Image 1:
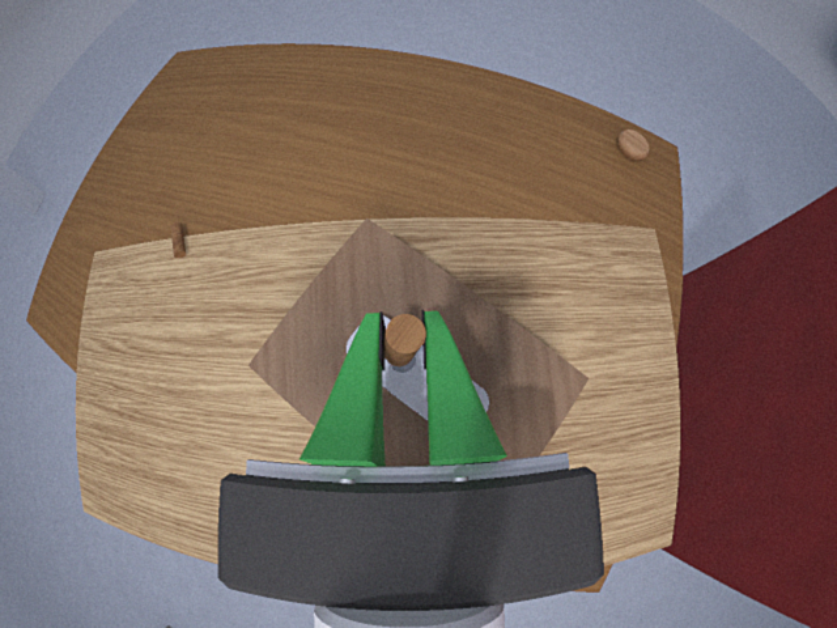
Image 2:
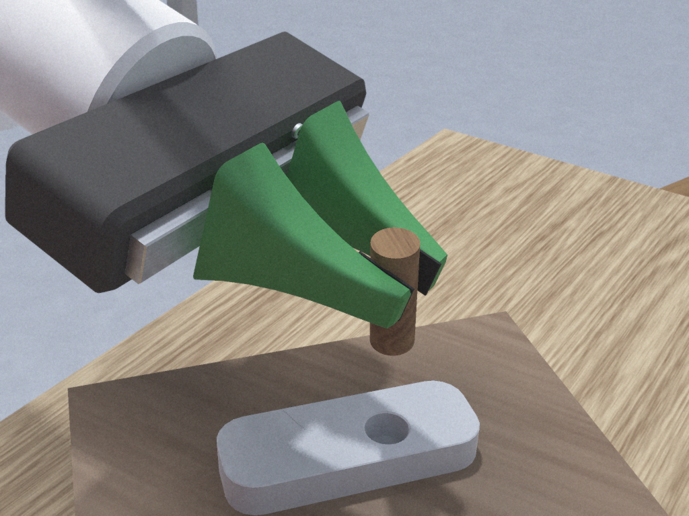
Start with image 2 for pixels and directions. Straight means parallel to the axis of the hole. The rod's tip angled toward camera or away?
away
